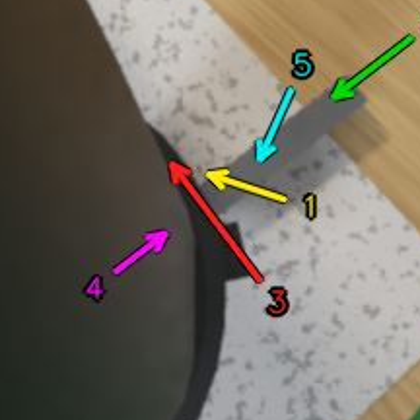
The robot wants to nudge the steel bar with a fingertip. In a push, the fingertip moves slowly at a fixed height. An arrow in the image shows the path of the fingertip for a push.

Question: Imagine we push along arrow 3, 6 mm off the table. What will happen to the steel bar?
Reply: It slides, and turns clockwise by about 35° (seen from above).
